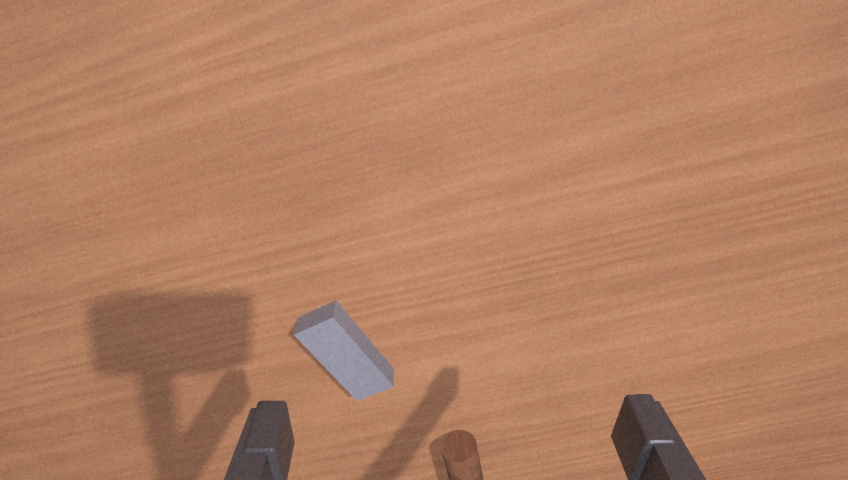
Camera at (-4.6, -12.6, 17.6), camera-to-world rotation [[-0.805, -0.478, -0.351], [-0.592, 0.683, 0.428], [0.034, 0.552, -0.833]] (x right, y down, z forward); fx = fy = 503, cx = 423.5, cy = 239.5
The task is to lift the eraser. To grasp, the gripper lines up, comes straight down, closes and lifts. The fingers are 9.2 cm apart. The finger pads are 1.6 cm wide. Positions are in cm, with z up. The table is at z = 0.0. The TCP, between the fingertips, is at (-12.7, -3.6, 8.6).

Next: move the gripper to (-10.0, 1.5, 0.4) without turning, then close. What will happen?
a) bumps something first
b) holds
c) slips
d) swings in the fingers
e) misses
c

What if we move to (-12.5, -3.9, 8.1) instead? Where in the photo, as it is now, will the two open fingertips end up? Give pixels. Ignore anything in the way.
(293, 399) and (613, 393)

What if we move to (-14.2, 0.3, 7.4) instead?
(281, 467) and (547, 461)
